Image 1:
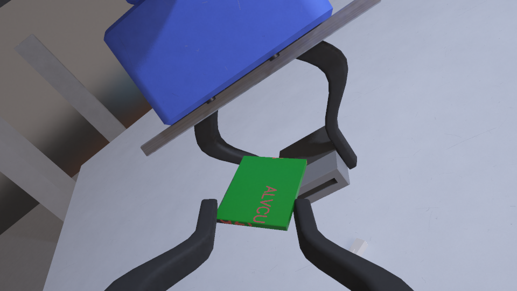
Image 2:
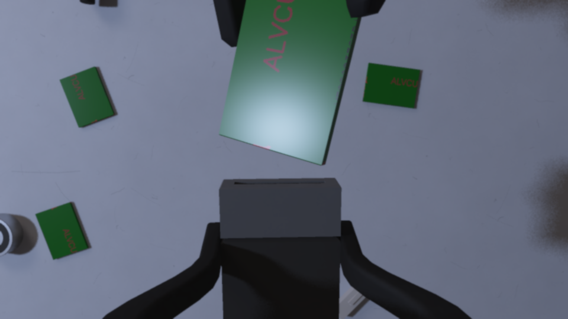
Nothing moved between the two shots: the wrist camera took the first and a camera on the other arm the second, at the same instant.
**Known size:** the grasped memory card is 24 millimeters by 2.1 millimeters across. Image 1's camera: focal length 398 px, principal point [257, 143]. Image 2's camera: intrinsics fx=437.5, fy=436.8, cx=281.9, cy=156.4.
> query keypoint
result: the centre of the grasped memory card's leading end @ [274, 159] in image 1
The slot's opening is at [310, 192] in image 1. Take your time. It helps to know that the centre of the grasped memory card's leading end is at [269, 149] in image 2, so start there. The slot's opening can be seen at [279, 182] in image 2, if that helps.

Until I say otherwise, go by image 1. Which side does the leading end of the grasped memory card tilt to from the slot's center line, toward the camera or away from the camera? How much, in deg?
Toward, 9 degrees
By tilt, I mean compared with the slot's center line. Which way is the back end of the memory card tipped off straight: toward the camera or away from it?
The back end is tipped away from the camera.
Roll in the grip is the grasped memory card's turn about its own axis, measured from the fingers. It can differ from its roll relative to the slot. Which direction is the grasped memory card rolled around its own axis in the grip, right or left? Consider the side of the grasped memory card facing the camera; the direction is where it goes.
Left
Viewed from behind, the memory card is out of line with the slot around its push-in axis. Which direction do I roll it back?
Counterclockwise
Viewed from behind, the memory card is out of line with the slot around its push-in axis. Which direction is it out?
Clockwise
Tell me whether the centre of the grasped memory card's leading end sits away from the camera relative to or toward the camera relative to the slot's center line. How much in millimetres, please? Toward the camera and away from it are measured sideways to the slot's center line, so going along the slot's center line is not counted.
Toward, 24.3 mm
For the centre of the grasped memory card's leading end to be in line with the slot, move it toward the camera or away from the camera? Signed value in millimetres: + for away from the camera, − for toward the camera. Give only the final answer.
+24.3
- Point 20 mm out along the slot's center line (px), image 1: [310, 224]
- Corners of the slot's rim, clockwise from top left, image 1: [284, 202], [334, 177], [337, 182], [288, 207]
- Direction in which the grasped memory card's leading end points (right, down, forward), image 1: [0.28, -0.60, 0.75]
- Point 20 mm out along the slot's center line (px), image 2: [279, 109]
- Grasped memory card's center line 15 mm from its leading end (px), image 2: [285, 76]
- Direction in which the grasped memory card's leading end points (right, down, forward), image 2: [-0.22, 0.96, 0.15]
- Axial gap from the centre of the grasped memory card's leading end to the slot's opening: 14.0 mm
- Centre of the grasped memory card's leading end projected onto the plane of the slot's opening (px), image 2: [270, 215]
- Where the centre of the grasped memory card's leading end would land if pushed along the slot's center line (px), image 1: [277, 140]
